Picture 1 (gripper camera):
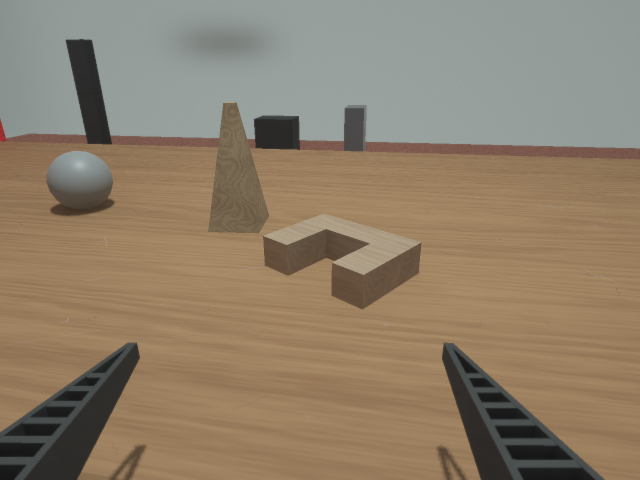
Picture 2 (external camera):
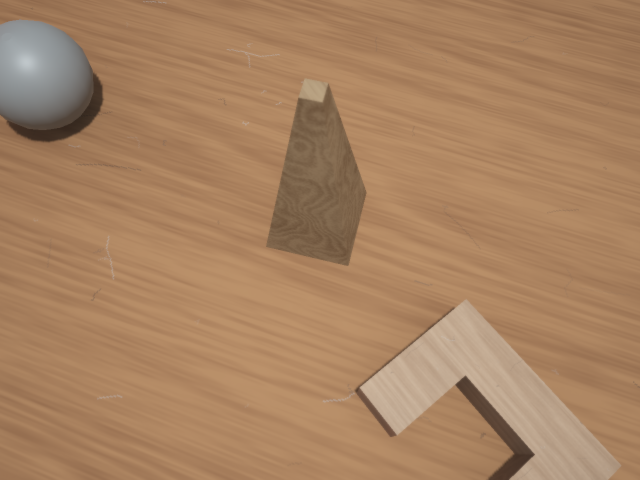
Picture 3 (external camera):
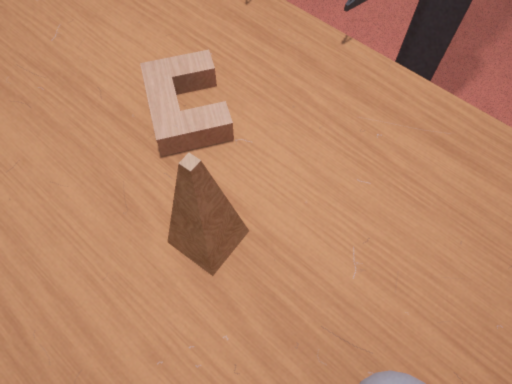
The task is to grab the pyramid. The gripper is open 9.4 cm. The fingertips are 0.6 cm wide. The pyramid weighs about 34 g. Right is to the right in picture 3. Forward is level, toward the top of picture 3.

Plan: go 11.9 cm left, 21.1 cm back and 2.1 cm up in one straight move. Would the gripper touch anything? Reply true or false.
true
